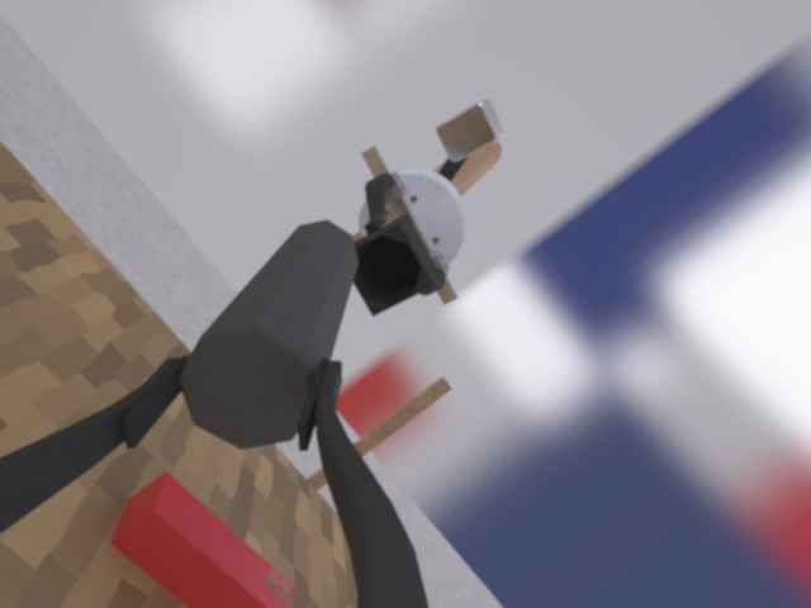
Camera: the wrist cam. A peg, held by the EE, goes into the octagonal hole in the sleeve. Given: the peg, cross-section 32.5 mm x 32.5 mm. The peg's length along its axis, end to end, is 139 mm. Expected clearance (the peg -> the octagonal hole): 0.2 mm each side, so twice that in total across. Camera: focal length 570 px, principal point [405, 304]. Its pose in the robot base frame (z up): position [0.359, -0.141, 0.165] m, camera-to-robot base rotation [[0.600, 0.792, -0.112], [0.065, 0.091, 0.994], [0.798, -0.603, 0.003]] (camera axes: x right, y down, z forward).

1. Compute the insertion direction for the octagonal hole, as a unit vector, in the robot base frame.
[-0.27, 0.93, 0.26]
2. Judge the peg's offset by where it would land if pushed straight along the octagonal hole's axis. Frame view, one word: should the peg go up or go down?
down
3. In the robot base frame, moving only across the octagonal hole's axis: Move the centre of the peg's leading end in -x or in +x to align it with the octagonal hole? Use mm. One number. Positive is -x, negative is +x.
-25.4
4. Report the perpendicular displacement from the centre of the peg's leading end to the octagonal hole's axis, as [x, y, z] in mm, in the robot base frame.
[25.4, 2.7, 16.6]
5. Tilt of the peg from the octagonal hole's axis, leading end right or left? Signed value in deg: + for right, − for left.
-7
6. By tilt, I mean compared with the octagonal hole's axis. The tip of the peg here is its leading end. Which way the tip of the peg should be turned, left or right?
It should be turned to the right.
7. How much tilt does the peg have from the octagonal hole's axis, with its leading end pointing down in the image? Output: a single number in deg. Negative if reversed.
-2
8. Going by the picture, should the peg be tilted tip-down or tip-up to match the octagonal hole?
tip-down
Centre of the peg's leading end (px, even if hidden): [322, 255]
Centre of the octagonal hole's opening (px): [385, 271]
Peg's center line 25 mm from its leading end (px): [314, 268]
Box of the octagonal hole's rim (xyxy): [352, 237, 420, 304]
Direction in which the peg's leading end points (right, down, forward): [-0.01, -0.32, 0.95]
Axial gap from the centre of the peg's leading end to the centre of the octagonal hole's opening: 11.5 mm
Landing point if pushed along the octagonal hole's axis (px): [328, 250]
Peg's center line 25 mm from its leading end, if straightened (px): [308, 266]
